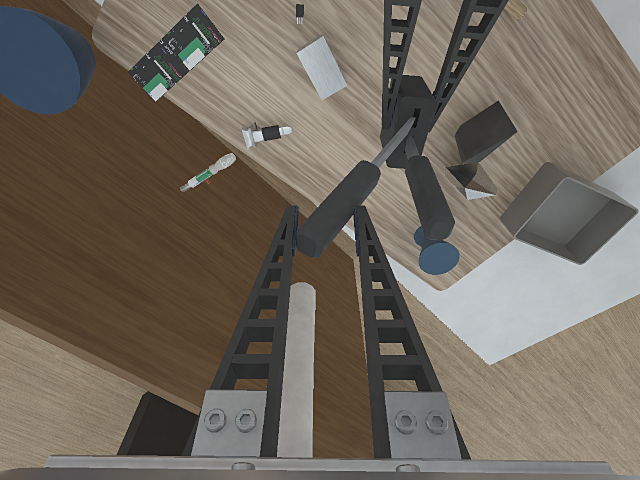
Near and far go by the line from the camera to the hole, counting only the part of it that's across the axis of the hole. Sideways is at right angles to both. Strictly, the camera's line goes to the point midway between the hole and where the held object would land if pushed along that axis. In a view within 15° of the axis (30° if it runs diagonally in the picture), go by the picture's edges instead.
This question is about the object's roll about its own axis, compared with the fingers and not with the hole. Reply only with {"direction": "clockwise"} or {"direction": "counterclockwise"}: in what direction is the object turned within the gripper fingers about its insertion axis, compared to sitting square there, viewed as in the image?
{"direction": "clockwise"}
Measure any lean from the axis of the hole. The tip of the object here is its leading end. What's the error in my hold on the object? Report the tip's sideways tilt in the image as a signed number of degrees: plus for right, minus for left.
27°
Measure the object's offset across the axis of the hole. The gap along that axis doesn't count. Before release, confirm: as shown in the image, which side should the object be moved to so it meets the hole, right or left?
Right
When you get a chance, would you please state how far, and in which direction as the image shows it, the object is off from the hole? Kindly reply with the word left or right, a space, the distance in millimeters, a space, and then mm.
left 2 mm
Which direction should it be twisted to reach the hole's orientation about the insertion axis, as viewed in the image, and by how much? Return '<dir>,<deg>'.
counterclockwise,9
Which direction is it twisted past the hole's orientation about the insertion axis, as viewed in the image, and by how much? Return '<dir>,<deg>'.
clockwise,9
